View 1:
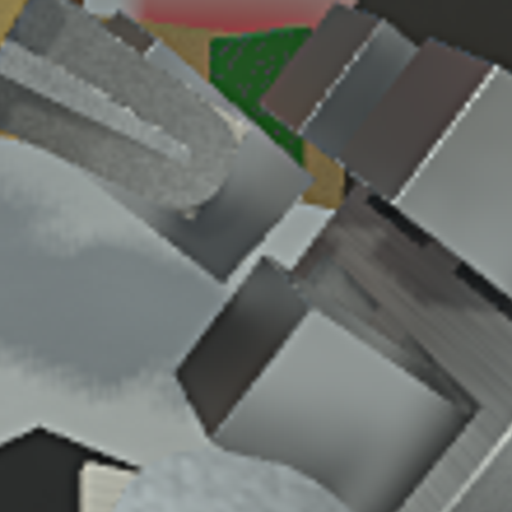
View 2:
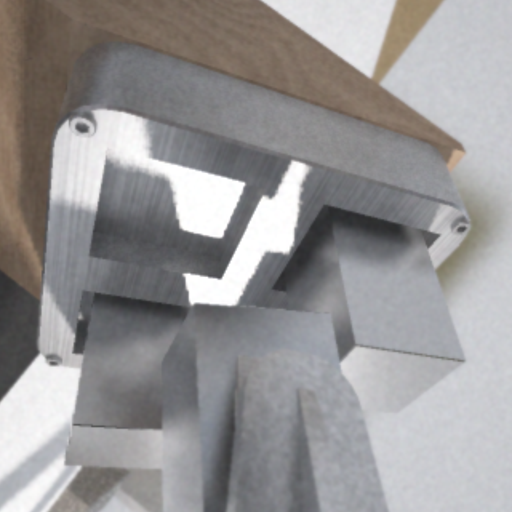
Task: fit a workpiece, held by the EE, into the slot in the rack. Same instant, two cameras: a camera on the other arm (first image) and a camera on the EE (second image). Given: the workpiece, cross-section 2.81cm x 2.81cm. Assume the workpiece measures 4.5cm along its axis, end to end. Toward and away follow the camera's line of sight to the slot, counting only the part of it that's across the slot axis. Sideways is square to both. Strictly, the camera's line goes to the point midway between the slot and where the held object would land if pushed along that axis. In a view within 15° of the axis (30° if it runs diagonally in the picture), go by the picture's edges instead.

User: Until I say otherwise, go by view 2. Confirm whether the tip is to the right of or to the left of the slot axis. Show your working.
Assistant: Tip at (242, 337), slot at (173, 224)
Gap along the axis ≈ 29.7 mm
Pushed straight in, it lands at (237, 236)
Its miss has a component of 64.5 px to the right
Scale that way ≈ 4.16 px/mm
Offset = 64.5 / 4.16 = 15.5 mm
Final answer: right

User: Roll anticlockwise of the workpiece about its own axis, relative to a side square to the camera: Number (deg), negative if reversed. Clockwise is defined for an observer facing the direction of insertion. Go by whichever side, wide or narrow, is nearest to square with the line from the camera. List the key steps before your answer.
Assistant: Across its tip, its midline runs from (176, 333) to (301, 340)
Square to the camera, that would run from (175, 344) to (307, 330)
So it's rolled about 21° clockwise
Final answer: -21

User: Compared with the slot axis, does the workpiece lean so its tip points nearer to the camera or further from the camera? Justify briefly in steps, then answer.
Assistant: If it were straight, the workpiece would be seen about 58° from end-on
It's seen about 66° from end-on
Its tail end leans 66 - 58 = 8° further from the camera, so its tip points nearer to the camera
Final answer: nearer

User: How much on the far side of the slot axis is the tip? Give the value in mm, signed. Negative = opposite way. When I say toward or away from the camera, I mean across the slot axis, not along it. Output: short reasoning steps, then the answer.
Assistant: View 2: tip at (242, 337), slot at (173, 224)
View 1: tip at (245, 208), slot at (304, 338)
Let g be the gap along the axis, d the offset away from view 2's camera, and s the offset to the right in view 2
s ≈ 15.5 mm
In view 2 it looks 22.6 mm out along the axis: 0.71 g + 0.7 d - 0.06 s = 22.6
In view 1 it looks 25.4 mm out along the axis: 0.88 g - 0.47 d + 0.06 s = 25.4
Solving: g = 29.7 mm, d = 3.5 mm
Final answer: 3.5

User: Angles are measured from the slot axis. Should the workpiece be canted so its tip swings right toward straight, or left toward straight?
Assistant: Right

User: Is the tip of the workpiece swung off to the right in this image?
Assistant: No.

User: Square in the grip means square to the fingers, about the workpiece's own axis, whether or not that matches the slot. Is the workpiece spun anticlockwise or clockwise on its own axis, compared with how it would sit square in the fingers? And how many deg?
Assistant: 1° anticlockwise
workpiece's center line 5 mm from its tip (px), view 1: (229, 195)
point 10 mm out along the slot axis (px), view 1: (270, 316)
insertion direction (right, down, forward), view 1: [0.77, 0.49, 0.41]
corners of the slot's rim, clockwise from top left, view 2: (107, 148), (266, 189), (221, 280), (88, 256)
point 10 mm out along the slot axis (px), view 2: (171, 256)
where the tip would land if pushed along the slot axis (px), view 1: (346, 281)

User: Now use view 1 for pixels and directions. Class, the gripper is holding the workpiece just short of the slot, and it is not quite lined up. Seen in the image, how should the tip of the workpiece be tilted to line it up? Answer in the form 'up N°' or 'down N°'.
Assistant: up 4°

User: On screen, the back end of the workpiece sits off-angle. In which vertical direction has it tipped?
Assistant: Up

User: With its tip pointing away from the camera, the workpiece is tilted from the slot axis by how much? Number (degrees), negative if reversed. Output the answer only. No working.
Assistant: 7

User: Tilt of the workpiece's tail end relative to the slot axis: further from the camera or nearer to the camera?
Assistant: nearer
